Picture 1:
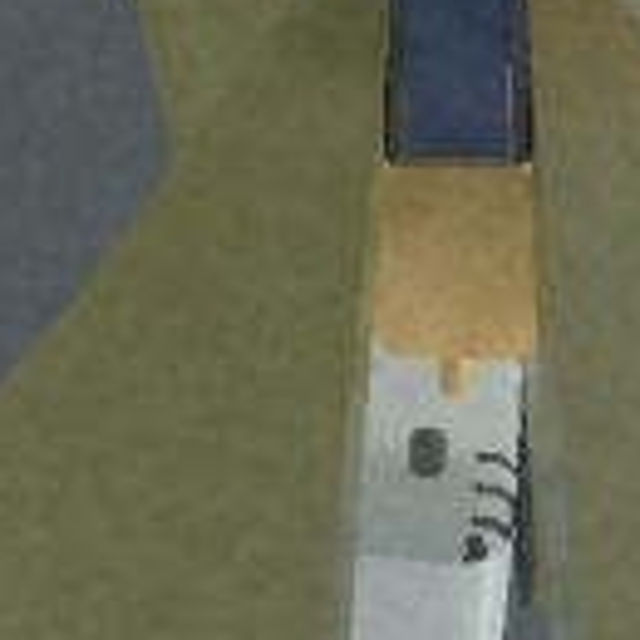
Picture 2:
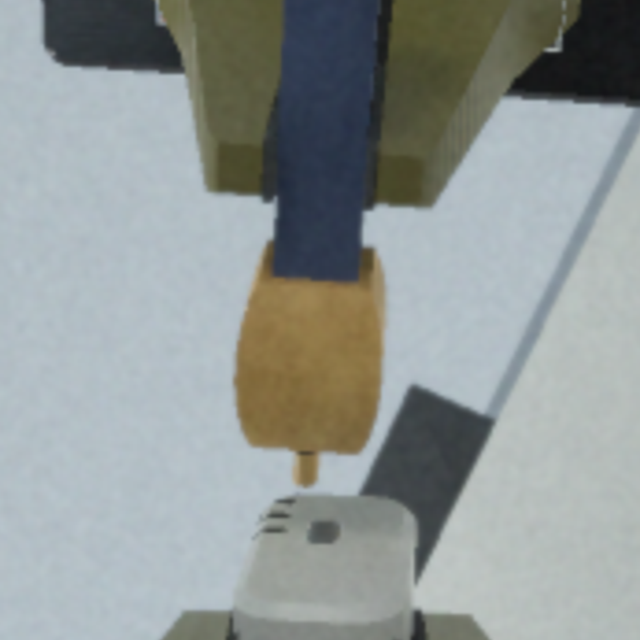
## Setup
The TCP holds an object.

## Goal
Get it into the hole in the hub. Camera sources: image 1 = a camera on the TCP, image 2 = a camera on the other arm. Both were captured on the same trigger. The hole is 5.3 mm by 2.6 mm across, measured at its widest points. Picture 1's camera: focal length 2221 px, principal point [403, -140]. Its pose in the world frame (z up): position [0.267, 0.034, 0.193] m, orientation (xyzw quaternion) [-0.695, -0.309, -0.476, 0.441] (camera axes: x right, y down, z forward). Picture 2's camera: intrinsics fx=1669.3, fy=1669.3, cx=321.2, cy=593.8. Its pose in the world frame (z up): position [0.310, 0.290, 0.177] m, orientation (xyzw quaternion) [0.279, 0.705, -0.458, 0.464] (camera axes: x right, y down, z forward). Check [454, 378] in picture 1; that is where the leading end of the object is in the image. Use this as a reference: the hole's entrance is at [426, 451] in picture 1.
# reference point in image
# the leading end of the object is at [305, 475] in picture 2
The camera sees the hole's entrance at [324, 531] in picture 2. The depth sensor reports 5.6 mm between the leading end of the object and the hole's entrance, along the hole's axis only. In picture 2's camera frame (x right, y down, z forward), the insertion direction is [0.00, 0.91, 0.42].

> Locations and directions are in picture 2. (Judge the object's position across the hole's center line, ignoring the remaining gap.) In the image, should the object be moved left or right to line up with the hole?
Right
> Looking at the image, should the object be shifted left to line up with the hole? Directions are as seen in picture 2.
No
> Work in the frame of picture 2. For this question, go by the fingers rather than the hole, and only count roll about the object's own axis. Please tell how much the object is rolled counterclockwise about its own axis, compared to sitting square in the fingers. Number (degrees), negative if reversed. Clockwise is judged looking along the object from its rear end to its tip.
0
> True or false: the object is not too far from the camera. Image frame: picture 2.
True
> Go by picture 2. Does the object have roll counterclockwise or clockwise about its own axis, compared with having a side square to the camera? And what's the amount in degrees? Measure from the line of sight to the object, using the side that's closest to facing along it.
Can't tell exactly from this view: probably between 7° clockwise and 24° counterclockwise. I'd look again from closer, or from another side.
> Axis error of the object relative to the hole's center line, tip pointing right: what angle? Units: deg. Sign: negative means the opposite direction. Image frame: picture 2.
-3
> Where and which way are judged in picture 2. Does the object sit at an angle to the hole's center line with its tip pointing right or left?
Left
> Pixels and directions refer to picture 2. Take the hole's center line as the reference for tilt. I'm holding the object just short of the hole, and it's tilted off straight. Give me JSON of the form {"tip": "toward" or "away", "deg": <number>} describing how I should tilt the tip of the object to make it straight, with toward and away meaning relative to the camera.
{"tip": "toward", "deg": 6}
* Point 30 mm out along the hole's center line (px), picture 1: [457, 78]
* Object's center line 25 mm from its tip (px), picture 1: [458, 44]
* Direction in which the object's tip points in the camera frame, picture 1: [0.00, 0.95, 0.32]
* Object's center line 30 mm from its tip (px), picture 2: [326, 119]
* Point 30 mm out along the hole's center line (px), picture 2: [324, 181]
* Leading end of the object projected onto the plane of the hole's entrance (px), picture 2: [305, 535]
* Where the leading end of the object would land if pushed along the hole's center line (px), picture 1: [448, 443]
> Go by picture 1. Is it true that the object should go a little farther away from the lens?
No
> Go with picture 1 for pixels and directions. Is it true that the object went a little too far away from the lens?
Yes
